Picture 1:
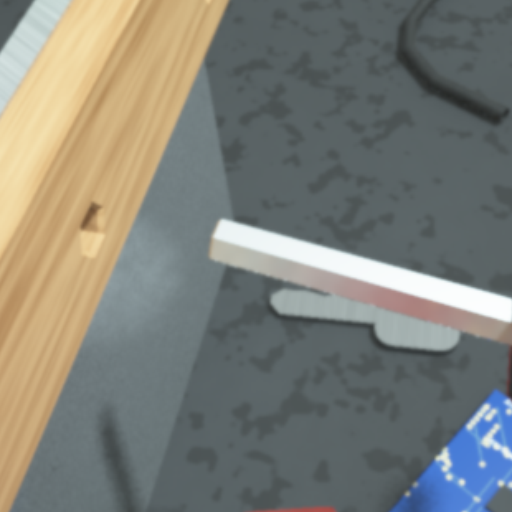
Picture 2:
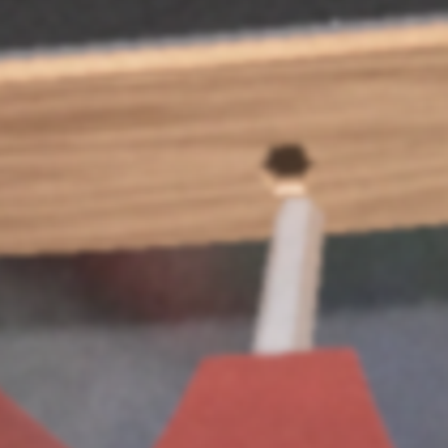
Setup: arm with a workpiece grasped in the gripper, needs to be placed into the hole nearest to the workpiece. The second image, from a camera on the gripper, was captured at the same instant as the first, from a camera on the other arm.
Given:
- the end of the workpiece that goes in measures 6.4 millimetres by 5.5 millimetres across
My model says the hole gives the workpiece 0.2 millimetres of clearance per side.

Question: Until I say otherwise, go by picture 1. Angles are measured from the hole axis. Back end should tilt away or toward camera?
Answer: toward
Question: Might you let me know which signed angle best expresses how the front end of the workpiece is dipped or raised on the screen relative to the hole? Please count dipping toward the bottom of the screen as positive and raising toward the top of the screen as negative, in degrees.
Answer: -8°
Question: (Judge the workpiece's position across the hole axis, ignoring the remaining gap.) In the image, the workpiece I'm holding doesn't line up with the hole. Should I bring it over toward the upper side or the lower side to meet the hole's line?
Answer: lower
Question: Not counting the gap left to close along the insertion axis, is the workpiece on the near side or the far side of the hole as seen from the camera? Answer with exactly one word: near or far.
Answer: far
